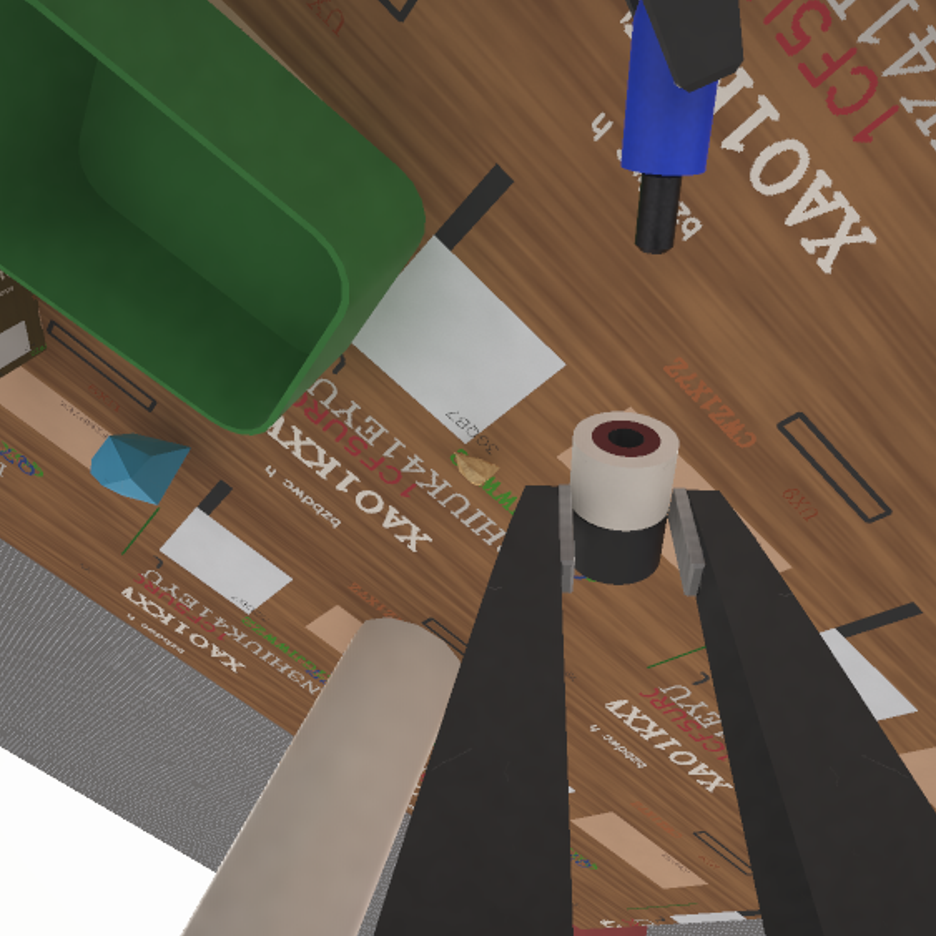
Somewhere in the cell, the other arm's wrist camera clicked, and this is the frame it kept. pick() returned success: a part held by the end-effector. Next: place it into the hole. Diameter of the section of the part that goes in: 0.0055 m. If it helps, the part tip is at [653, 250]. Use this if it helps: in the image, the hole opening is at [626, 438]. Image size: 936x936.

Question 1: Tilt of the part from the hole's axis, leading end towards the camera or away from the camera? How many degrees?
towards, 2 degrees
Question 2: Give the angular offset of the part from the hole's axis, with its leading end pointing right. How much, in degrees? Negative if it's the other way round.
0
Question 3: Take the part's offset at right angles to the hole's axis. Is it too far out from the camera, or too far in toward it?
Too far out from the camera, 4.7 mm.
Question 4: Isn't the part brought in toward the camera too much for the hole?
No
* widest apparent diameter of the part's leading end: 27 px
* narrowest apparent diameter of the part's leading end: 7 px
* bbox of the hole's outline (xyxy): [607, 428, 644, 447]
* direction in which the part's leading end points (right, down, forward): [-0.04, 0.86, 0.51]
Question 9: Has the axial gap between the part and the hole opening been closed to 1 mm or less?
no
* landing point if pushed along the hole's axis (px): [632, 423]
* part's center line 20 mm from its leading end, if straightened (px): [672, 93]
